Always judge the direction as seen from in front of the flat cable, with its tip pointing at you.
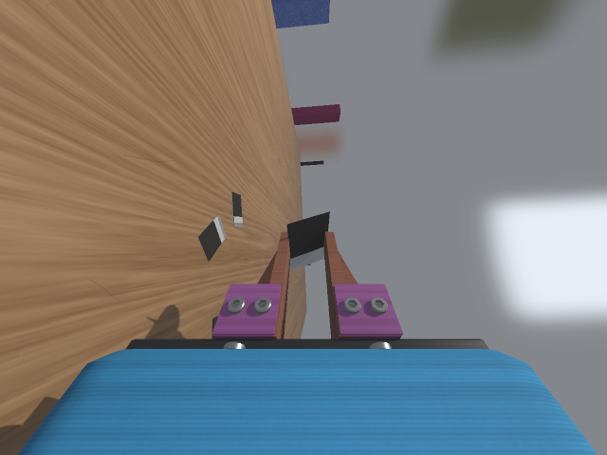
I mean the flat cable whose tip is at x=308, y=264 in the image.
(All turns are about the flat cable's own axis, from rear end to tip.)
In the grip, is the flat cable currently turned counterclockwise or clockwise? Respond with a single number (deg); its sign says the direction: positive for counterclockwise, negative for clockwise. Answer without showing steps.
-25.2

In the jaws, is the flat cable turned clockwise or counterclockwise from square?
clockwise
